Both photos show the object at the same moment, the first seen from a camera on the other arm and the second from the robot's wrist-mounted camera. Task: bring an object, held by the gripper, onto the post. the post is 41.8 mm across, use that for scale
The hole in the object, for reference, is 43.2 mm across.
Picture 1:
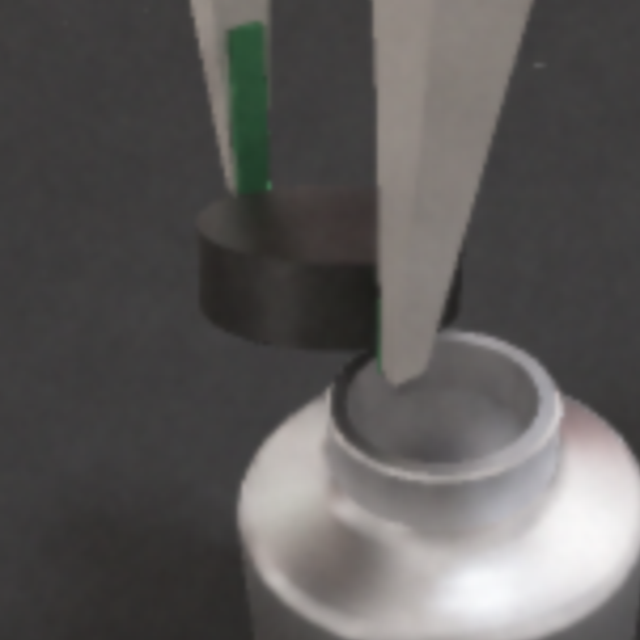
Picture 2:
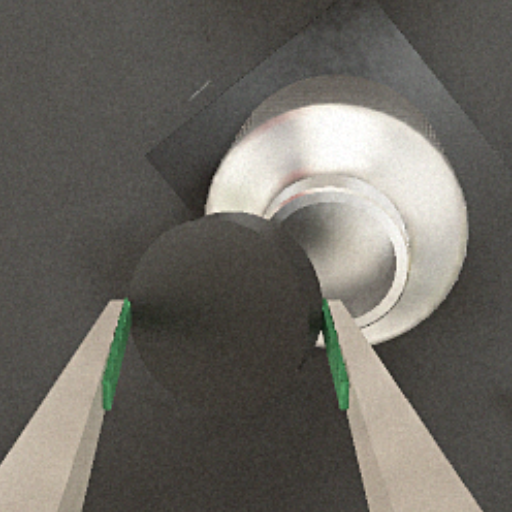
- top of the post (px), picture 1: (442, 398)
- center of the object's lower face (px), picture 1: (330, 303)
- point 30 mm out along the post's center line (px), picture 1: (442, 256)
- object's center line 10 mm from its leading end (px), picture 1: (330, 250)
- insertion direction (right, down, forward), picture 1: [0.04, 0.71, 0.70]
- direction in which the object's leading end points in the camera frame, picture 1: [-0.03, 0.88, 0.48]
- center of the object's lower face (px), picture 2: (235, 300)
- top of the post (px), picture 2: (330, 262)
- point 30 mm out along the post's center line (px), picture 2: (327, 315)
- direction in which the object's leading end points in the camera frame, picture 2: [0.35, -0.01, 0.94]
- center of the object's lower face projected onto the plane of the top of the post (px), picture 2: (240, 284)
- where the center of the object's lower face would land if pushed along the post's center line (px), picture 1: (333, 345)
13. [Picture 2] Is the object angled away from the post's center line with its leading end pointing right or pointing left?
right
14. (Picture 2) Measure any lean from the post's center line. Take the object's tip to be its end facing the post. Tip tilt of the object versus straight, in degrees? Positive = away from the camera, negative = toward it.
+10°
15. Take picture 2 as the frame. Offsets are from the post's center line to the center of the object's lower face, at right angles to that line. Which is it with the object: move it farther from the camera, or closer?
Move it closer to the camera, 12 mm.
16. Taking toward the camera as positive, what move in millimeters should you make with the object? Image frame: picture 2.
12 mm
